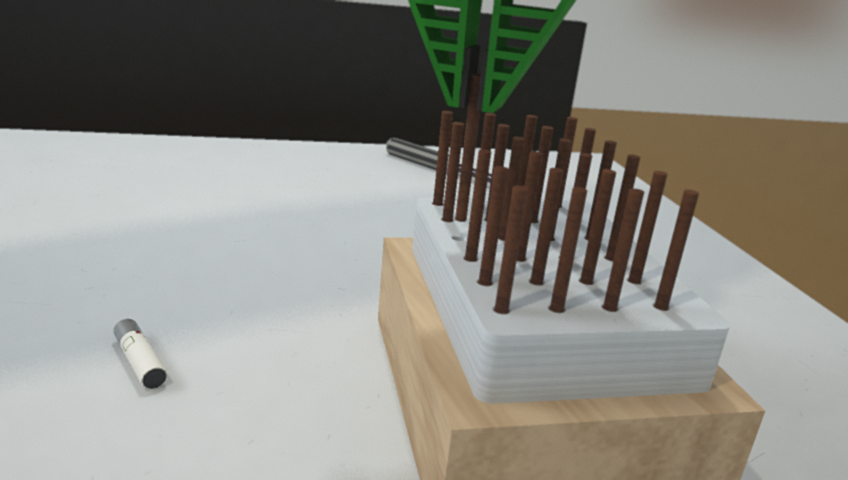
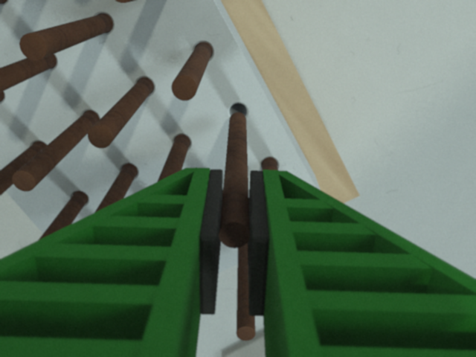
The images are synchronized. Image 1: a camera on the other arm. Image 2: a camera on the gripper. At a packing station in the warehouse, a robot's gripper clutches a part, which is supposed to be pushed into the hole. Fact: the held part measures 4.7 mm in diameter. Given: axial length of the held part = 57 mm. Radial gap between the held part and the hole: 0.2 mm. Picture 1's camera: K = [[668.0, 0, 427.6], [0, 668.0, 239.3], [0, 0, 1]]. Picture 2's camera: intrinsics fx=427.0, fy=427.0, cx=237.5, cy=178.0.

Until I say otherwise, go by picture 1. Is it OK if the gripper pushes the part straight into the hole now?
Yes. It's lined up and straight, so slide it straight in.
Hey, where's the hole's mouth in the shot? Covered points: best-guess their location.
[458, 237]
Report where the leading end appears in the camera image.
[460, 219]
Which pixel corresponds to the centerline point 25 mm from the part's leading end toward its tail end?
[468, 159]
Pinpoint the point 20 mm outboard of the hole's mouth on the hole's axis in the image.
[464, 190]
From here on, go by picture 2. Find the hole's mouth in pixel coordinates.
[238, 111]
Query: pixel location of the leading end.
[237, 120]
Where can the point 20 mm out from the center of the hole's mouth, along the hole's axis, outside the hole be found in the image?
[237, 135]
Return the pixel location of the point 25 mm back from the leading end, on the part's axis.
[236, 155]
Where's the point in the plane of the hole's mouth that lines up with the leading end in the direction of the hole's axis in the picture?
[238, 112]
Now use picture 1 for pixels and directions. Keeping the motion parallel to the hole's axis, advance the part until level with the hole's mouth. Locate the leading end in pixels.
[458, 237]
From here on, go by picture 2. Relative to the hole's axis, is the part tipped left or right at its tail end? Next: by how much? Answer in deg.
0°
